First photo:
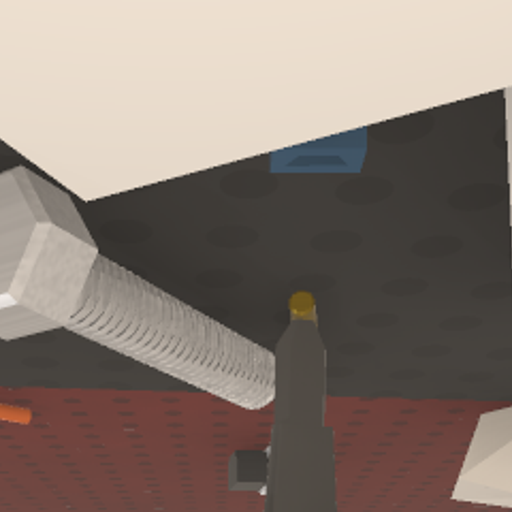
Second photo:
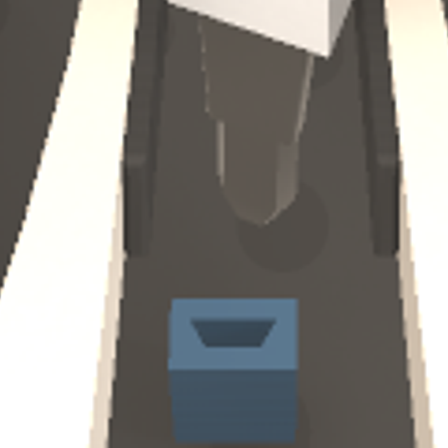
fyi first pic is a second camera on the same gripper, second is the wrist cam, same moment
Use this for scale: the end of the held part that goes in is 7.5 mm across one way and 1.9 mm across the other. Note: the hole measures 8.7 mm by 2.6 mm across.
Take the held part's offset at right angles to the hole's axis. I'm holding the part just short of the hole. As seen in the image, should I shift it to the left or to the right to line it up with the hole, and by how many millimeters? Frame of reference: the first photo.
To the right, 2.1 mm
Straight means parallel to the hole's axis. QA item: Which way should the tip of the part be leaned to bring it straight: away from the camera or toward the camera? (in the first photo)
The tip should be leaned 7.2° away from the camera.
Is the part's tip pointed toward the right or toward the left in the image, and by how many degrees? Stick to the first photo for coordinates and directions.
Toward the right, 2.5°
